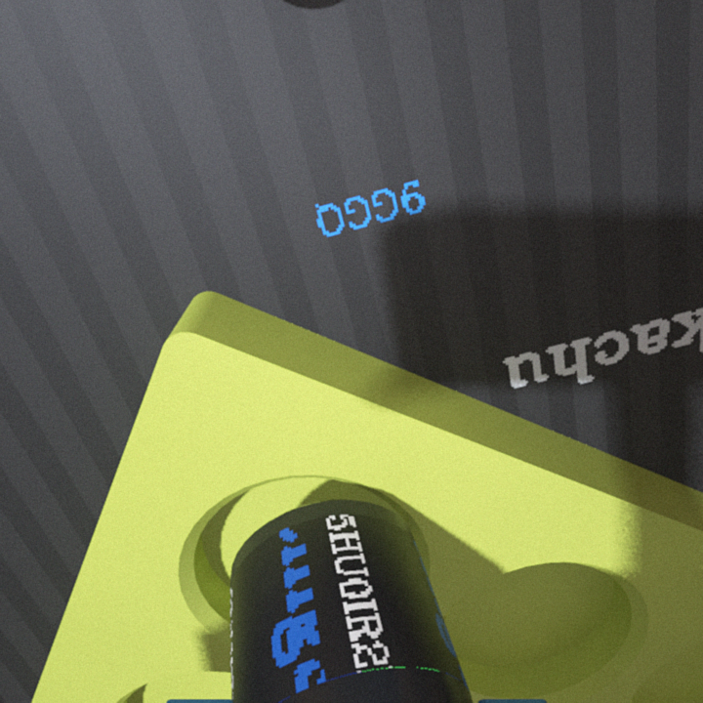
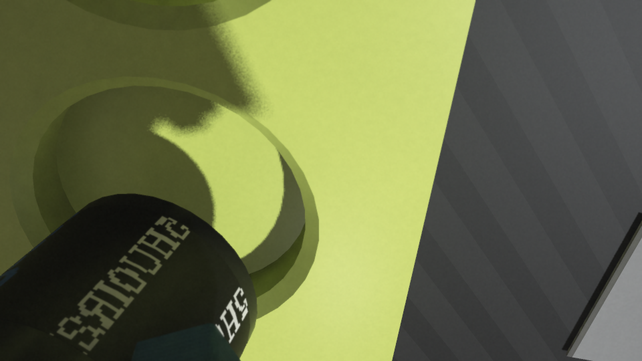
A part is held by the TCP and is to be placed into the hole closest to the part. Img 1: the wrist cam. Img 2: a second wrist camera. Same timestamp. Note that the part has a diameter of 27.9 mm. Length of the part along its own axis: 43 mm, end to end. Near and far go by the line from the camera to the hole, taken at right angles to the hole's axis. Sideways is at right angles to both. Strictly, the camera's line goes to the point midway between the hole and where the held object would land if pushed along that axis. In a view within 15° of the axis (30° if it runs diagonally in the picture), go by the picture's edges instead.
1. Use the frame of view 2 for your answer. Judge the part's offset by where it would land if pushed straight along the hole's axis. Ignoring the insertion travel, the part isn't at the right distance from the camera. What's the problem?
It's too far from the camera.
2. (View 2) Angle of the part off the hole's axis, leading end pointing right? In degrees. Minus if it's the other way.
11
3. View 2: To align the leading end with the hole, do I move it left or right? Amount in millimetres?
Left, 3.2 mm
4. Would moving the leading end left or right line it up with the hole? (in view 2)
Left
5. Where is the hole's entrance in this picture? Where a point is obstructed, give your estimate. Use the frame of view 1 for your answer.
(306, 576)
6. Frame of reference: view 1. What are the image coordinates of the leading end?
(323, 554)
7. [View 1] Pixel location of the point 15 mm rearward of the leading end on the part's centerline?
(341, 651)
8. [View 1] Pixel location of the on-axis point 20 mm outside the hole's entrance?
(303, 699)
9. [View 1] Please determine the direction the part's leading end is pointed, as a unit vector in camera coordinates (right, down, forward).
[-0.20, -0.52, 0.83]
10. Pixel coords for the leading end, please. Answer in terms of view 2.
(165, 277)
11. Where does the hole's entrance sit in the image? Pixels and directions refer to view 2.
(164, 221)
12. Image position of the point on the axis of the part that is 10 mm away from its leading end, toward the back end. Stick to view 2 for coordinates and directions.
(124, 327)
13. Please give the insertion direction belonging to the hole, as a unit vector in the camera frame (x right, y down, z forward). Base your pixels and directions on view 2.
[0.09, -0.54, 0.84]
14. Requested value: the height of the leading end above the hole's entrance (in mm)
2.4 mm
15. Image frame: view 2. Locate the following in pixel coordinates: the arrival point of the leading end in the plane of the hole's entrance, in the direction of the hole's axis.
(170, 265)
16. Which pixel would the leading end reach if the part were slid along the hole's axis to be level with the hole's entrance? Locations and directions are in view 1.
(323, 543)
